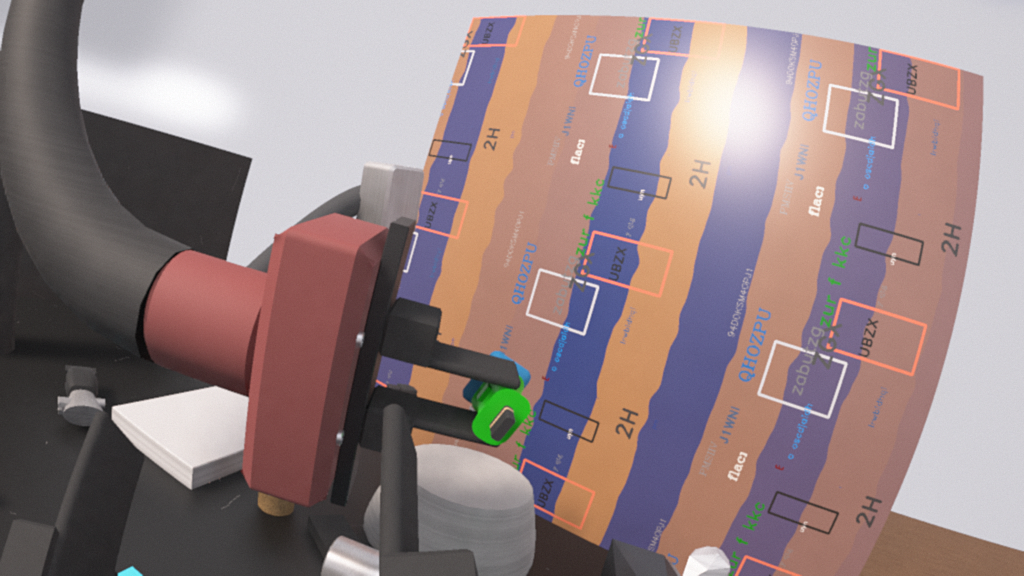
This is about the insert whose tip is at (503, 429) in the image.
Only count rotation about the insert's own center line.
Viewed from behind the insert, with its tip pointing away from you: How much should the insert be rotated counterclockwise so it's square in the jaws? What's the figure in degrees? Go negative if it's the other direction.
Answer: -20
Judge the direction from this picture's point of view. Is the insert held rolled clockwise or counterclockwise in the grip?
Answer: clockwise
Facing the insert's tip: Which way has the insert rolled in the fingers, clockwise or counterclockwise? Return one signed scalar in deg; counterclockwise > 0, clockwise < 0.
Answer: -20
